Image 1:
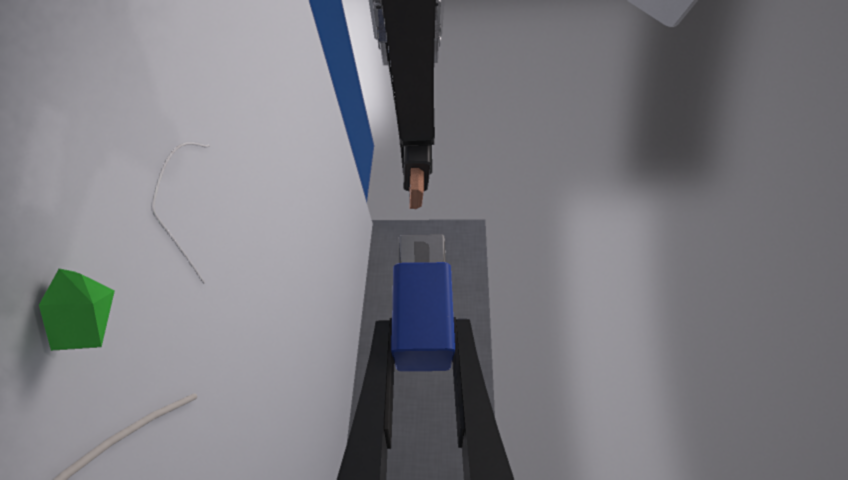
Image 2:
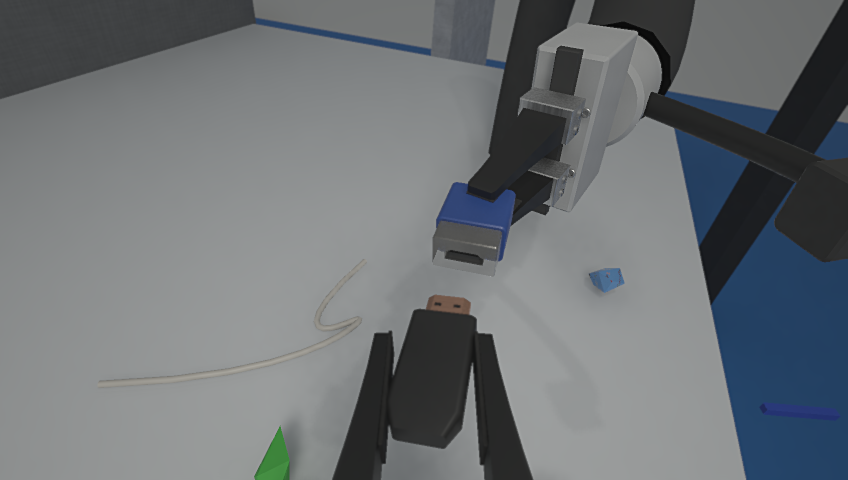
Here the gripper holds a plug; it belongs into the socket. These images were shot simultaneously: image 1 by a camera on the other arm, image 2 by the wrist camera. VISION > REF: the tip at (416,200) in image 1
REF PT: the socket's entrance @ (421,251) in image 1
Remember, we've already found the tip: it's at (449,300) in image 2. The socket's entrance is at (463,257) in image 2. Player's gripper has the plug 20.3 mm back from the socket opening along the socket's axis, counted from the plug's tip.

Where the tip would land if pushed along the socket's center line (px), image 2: (463,260)
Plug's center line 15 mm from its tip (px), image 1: (416,164)
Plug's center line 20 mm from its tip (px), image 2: (438,349)
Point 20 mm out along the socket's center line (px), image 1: (421,200)
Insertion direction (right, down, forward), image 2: [0.28, -0.61, 0.74]
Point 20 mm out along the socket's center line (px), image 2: (450,296)
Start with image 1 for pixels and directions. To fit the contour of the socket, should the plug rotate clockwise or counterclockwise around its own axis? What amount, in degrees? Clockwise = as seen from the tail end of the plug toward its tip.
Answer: 3 degrees clockwise
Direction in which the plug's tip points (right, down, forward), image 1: [0.00, 0.91, -0.41]
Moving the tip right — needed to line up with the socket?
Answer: Yes
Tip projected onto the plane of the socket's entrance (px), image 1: (416,251)
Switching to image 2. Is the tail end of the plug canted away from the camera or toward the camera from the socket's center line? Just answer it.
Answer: Toward
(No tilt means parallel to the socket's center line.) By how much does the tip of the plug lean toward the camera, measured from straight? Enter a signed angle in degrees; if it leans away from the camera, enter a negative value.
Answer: -2°
